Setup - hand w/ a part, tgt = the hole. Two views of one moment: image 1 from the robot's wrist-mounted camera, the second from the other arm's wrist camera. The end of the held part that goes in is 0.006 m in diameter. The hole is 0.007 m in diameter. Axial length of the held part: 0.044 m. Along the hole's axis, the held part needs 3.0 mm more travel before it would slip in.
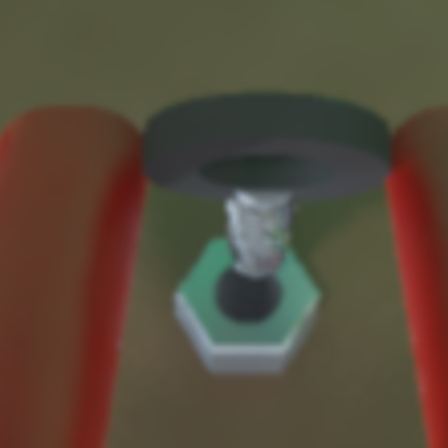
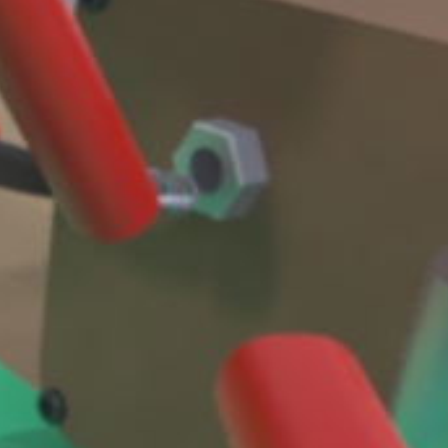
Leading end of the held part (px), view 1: [258, 247]
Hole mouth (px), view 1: [248, 292]
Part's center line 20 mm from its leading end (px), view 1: [262, 197]
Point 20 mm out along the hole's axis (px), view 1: [248, 195]
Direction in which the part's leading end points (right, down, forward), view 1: [-0.02, 0.26, 0.96]
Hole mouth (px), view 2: [205, 171]
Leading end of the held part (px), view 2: [182, 195]
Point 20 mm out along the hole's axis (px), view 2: [99, 188]
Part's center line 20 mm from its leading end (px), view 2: [81, 177]
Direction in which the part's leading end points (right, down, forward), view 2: [0.76, 0.04, 0.65]
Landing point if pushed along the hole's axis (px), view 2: [197, 193]
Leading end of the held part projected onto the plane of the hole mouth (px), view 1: [258, 260]
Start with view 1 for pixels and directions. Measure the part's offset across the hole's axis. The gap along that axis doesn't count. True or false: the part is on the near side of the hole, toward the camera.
False
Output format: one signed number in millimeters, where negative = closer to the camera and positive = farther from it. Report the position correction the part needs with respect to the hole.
-4
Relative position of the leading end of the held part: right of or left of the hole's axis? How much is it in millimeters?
1 mm right
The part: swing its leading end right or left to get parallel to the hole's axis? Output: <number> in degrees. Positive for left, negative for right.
-1
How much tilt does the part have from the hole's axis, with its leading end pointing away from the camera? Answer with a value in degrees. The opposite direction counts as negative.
14
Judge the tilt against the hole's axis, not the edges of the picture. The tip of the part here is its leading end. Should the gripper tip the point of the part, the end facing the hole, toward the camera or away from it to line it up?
Toward the camera
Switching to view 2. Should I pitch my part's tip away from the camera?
No.
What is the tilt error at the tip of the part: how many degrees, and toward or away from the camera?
5° away from the camera
